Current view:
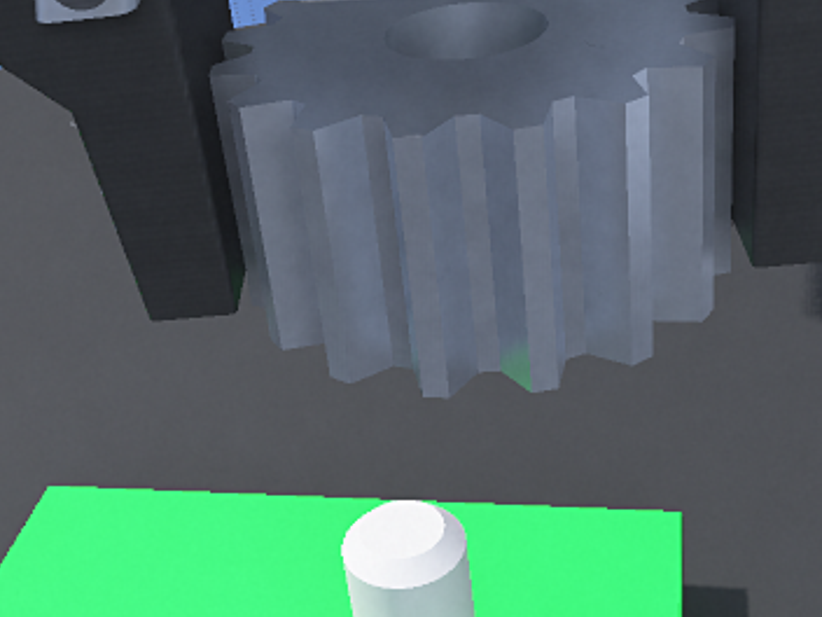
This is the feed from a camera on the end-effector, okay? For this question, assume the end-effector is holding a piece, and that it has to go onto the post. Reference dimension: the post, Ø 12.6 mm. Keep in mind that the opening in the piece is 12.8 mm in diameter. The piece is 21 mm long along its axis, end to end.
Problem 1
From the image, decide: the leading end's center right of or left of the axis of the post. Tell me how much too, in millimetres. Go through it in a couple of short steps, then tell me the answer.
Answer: Leading end at (485,260), post at (401,528)
Gap along the axis ≈ 31.6 mm
Pushed straight on, it lands at (511,539)
Its miss has a component of 107.2 px right
Scale that way ≈ 10.18 px/mm
Offset = 107.2 / 10.18 = 10.5 mm
=> right, 10.5 mm

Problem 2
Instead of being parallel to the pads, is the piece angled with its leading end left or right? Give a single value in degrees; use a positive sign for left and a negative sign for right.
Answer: 0

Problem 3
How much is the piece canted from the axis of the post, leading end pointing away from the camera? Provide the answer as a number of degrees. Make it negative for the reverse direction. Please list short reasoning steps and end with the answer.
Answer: Leading end at (485,260)
20 mm back along its center line: (466,37)
If it were straight, that would be at (464,39)
The difference has a component of 1.9 px away from the camera
At about 4.69 px/mm, that's 1.9 / 4.69 = 0.4 mm
Its upper end leans asin(0.4 / 20) = 1° that way, so its leading end points toward the camera
=> -1

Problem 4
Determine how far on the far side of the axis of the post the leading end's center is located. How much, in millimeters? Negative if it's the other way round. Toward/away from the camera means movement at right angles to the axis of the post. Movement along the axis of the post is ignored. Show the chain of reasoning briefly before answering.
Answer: Leading end at (485,260), post at (401,528)
Gap along the axis ≈ 31.6 mm
Pushed straight on, it lands at (511,539)
Its miss has a component of 22.7 px toward the camera
Scale that way ≈ 6.94 px/mm
Offset = 22.7 / 6.94 = 3.3 mm
=> -3.3

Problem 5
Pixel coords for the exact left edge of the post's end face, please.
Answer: (359,533)

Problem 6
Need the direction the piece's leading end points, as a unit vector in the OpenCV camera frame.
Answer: [0.12, 0.87, 0.48]

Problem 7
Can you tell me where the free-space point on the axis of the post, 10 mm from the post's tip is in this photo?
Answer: (390,449)

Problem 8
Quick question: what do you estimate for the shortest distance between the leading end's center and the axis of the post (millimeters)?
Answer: 11.0 mm
